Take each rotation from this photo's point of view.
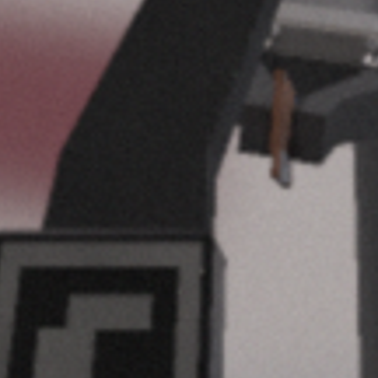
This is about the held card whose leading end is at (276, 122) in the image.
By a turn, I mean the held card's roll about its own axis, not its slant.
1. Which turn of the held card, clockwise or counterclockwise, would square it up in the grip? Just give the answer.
clockwise
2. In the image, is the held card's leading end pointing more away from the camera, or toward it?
toward
